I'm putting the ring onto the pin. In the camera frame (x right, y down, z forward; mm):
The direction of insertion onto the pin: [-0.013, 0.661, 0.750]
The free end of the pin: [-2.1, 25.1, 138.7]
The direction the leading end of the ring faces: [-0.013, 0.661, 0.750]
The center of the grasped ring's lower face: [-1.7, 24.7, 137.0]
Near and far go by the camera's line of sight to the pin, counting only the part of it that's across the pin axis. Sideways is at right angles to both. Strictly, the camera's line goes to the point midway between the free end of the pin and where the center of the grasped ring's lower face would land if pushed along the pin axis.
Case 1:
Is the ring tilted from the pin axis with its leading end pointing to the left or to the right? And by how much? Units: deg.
0.0°

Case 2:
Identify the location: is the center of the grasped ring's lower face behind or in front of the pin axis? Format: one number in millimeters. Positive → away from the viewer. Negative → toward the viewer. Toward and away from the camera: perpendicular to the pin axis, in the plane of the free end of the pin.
-1

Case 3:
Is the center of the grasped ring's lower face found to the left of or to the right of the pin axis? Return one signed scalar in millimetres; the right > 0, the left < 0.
0
